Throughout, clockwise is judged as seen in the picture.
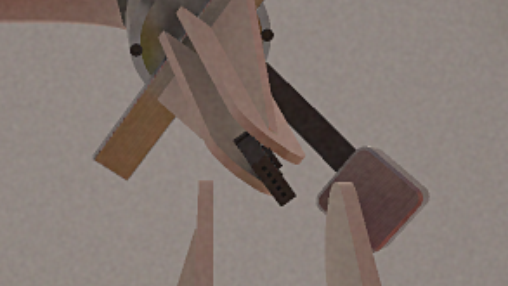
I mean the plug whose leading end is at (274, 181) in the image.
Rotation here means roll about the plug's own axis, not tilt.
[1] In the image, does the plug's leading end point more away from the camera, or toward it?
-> toward

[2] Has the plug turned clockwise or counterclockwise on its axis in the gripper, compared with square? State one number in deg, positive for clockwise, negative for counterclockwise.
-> 17.8
